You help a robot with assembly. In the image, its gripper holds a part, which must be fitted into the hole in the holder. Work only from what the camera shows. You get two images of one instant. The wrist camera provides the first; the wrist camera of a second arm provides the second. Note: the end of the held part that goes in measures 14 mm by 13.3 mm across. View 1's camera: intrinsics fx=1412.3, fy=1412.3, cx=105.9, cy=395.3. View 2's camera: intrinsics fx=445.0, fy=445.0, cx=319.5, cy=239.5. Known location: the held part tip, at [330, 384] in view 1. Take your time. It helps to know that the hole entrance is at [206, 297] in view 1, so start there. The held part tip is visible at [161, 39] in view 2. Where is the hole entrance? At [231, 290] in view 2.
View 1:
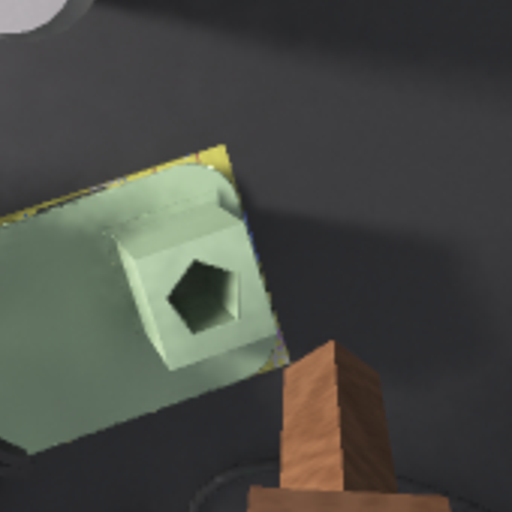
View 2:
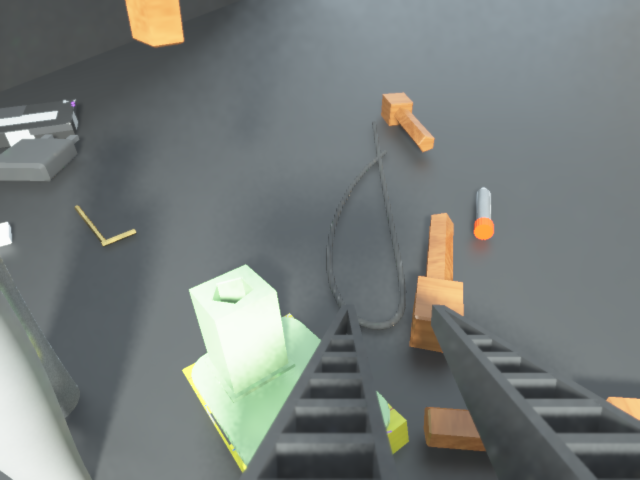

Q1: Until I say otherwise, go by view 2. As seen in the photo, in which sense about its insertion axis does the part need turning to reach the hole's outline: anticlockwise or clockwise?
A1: anticlockwise

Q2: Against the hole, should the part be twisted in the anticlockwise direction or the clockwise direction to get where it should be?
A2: anticlockwise

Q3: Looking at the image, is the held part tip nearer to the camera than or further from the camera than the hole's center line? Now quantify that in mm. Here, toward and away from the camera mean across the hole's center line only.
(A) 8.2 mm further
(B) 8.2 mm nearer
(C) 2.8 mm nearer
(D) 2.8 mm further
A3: D

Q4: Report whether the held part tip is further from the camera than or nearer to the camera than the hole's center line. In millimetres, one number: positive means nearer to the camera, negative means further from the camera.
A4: -2.8

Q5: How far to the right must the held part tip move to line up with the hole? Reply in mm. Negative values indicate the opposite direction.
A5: 3.0

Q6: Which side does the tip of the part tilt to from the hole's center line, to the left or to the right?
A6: left

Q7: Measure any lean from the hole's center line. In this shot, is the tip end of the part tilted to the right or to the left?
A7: It's tilted to the left.

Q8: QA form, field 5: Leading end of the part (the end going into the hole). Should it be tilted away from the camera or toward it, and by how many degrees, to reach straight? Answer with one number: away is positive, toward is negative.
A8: -13.8°

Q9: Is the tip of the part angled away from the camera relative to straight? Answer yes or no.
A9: yes
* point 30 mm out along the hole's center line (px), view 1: [234, 326]
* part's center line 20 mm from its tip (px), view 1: [333, 431]
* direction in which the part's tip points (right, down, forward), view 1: [0.13, -0.33, 0.93]
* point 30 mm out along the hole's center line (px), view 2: [215, 221]
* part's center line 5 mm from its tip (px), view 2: [158, 20]
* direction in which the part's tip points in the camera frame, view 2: [-0.07, 0.74, 0.67]
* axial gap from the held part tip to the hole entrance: 88.7 mm
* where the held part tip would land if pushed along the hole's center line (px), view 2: [222, 288]
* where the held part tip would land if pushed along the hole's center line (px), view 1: [220, 282]

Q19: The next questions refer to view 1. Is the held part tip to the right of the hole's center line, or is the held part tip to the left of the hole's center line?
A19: right
